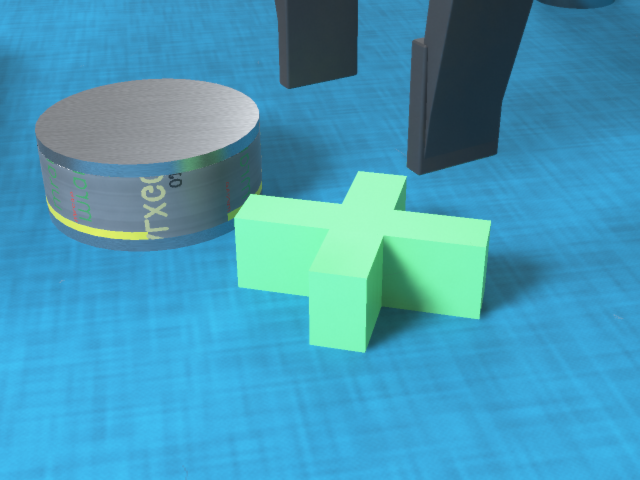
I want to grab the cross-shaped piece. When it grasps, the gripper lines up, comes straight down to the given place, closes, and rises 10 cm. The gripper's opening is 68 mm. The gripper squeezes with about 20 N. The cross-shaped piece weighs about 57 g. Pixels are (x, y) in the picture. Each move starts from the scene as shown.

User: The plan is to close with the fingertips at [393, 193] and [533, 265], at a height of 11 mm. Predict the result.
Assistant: It slips out as the fingers close.

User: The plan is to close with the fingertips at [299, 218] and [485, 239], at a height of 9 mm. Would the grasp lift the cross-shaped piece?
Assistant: Yes

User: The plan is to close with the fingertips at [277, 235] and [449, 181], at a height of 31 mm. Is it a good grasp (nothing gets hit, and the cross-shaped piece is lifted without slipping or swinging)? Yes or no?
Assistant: No

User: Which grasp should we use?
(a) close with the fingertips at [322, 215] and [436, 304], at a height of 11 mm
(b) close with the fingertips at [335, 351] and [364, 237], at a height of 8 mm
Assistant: (a)

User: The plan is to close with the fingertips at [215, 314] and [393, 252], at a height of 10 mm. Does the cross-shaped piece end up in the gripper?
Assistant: No.

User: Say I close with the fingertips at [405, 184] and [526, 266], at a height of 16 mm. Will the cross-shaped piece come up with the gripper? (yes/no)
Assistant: no

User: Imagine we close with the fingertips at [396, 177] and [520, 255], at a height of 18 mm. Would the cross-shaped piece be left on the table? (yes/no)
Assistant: yes

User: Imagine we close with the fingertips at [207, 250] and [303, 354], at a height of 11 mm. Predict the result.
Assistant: A finger catches its edge, and pushes it aside.

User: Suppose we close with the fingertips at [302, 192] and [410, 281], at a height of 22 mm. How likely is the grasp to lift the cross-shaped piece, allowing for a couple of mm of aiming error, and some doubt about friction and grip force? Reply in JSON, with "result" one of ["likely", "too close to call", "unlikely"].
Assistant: {"result": "likely"}

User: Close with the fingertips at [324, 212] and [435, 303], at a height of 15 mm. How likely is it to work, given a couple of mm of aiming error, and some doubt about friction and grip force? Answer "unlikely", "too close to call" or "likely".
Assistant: too close to call
